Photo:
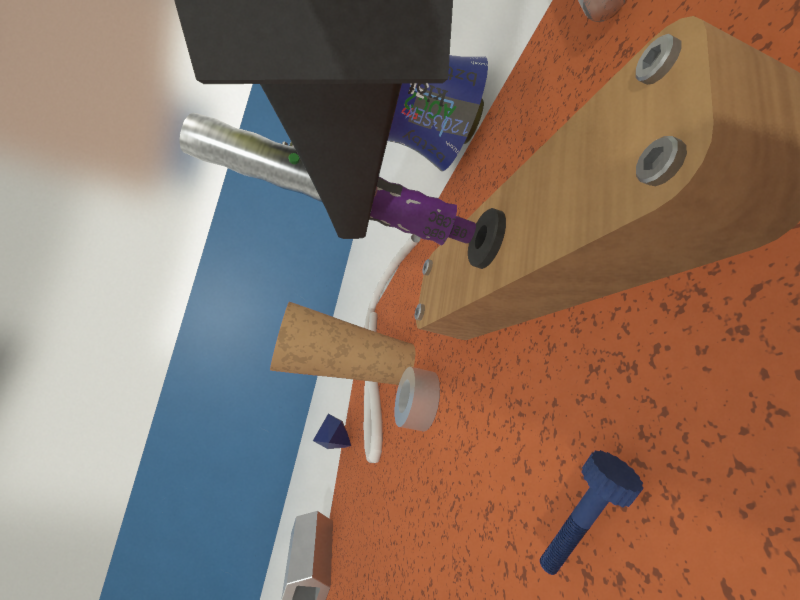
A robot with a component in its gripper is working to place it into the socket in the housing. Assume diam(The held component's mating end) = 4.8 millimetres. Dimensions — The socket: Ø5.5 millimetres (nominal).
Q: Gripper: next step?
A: Swing the component's rear end 5° toward the camera, pivoting on its leading end. Shift the component 1.9 mm away from the camera. Then guide it straight in.
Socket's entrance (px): [480, 237]
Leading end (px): [471, 233]
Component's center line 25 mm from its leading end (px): [360, 193]
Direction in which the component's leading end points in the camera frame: [0.94, 0.30, 0.15]
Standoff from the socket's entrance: 3.1 mm
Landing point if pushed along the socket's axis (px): [484, 237]
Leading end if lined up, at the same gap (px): [468, 232]
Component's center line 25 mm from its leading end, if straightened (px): [359, 197]
